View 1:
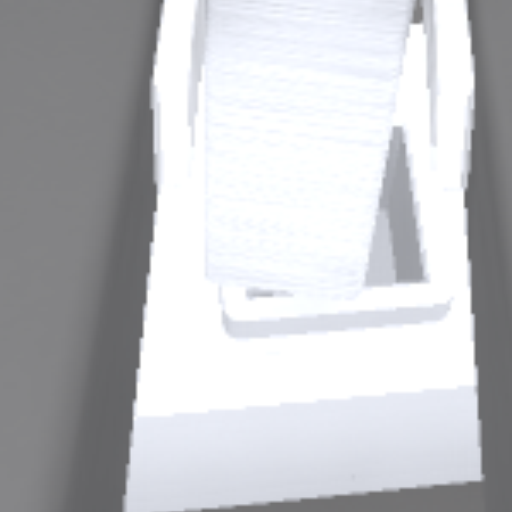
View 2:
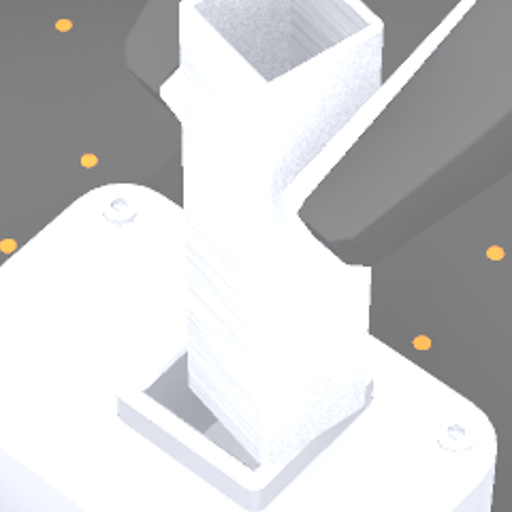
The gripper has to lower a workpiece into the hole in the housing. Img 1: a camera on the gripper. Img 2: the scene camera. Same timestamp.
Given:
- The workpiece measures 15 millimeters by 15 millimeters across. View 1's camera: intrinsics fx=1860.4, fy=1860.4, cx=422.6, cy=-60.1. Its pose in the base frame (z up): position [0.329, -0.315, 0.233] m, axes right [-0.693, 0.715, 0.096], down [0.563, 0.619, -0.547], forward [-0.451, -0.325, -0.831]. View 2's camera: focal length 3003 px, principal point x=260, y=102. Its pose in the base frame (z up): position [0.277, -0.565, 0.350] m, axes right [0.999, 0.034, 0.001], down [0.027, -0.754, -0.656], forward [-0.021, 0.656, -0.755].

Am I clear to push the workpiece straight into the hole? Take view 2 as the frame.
No. Turn the workpiece 13 degrees counterclockwise, as seen from its back end. Move the workpiece 3.6 mm left and 1.6 mm away from the camera. Then slide it straight in.
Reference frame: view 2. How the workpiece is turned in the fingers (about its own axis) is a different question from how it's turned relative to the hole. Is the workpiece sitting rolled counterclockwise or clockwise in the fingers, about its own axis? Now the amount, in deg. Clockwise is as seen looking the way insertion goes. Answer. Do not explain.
clockwise, 6 degrees
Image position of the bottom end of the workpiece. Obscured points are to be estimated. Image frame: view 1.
x=292, y=218
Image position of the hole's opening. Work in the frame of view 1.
x=329, y=206
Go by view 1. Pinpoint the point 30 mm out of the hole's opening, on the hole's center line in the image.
x=349, y=51
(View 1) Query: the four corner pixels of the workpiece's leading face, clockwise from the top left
x=225, y=139, x=377, y=158, x=361, y=301, x=202, y=282
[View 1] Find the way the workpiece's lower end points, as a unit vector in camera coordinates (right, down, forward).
[-0.10, 0.54, 0.83]
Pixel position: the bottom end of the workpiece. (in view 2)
x=276, y=392
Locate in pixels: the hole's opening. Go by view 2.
x=245, y=382
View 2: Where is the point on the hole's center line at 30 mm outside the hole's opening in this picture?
x=244, y=218
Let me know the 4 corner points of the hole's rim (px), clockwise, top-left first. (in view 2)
x=143, y=389, x=237, y=301, x=346, y=375, x=253, y=466
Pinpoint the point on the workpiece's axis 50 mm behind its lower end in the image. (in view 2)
x=279, y=104
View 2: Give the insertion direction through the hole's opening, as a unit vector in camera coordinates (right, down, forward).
[0.00, 0.66, 0.75]
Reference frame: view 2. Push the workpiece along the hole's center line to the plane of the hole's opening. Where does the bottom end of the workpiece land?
x=276, y=393
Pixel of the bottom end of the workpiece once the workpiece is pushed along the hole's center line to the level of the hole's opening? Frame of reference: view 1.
x=291, y=219
